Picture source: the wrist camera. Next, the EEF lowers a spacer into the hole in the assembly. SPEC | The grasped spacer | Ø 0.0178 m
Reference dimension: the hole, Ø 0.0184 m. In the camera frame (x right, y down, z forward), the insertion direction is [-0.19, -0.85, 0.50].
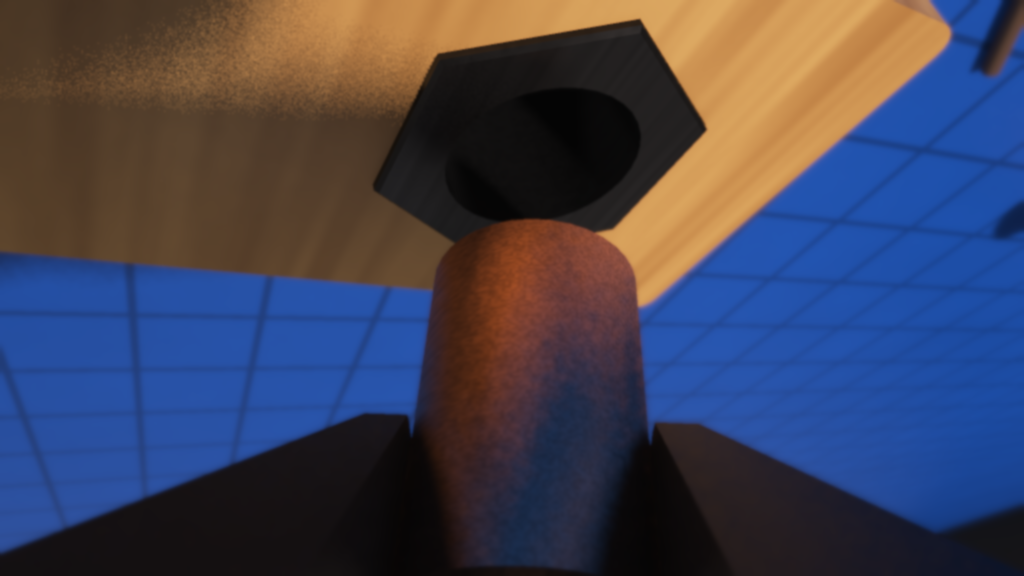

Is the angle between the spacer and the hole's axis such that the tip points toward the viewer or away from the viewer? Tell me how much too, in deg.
12° away
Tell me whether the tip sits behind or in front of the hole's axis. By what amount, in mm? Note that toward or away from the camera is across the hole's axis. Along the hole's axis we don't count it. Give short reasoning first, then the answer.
Tip at (534, 290), hole at (543, 163)
Gap along the axis ≈ 11.3 mm
Pushed straight in, it lands at (510, 191)
Its miss has a component of 18.5 px away from the viewer
Scale that way ≈ 6.59 px/mm
Offset = 18.5 / 6.59 = 2.8 mm
=> 2.8 mm behind
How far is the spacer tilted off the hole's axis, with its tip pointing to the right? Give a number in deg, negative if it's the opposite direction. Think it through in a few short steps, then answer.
Tip at (534, 290)
20 mm back along its center line: (528, 509)
If it were straight, that would be at (590, 518)
The difference has a component of 55.3 px to the left
At about 13.74 px/mm, that's 55.3 / 13.74 = 4.0 mm
Its rear end leans asin(4.0 / 20) = 12° that way, so its tip points to the right
=> +12
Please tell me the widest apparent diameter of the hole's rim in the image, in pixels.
201
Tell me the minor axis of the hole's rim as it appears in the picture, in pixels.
127
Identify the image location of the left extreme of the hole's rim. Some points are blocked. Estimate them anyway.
(448, 189)
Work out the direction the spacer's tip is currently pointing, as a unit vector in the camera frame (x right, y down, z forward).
[0.04, -0.77, 0.64]
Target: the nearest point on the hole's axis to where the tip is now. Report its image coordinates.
(572, 264)
